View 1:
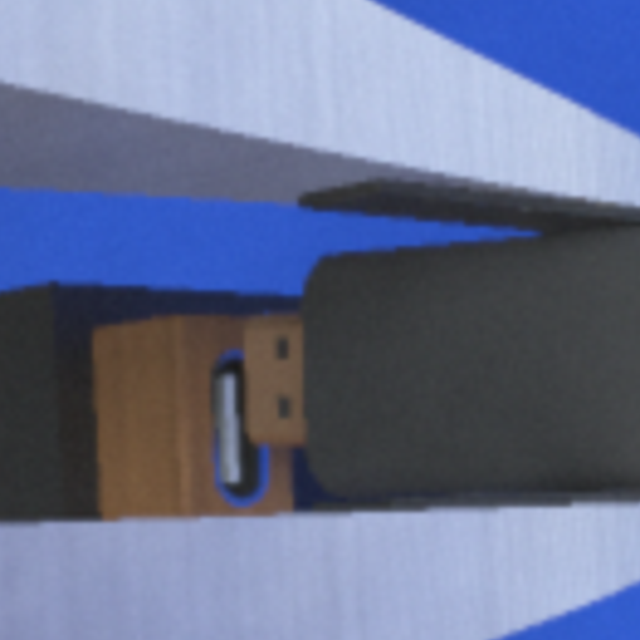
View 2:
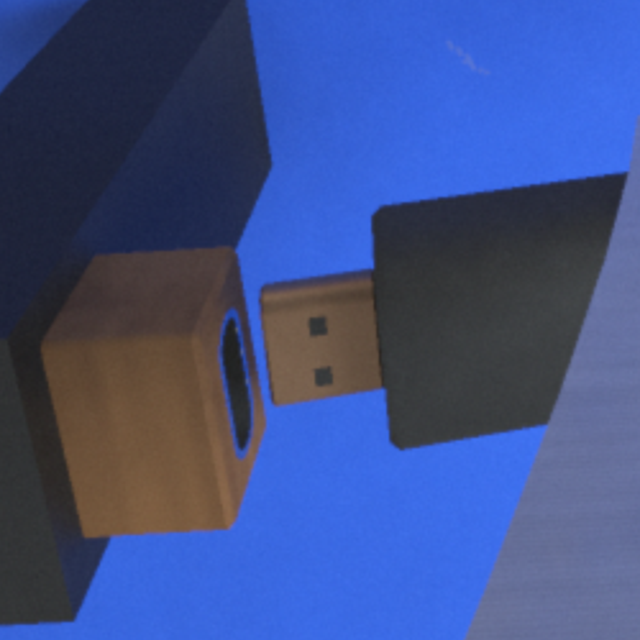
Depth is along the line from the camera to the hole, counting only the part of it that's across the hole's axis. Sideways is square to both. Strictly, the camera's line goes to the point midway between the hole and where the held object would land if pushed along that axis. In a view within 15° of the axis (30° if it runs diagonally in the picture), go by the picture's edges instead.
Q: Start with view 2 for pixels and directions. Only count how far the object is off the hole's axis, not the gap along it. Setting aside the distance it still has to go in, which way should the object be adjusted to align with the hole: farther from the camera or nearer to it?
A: Farther
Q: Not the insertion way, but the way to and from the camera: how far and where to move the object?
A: 2.0 mm farther from the camera
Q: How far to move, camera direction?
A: 2.0 mm away from the camera.
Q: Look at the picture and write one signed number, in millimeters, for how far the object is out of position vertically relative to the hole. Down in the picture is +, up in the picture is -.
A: -2.0 mm
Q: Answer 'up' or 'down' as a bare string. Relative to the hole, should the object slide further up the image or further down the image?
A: down
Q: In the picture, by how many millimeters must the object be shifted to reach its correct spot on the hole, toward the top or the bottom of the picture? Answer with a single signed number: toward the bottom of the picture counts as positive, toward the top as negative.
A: +2.0 mm
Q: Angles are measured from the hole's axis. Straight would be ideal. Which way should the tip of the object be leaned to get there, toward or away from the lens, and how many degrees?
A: Away from the lens, 9°
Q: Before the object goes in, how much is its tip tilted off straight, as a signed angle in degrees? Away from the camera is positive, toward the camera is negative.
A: -9°
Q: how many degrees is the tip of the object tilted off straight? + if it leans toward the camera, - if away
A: +9°
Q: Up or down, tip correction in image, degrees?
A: Up 5°
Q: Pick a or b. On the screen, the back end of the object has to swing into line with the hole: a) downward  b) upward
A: a
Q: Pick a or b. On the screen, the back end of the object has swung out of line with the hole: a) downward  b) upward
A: b
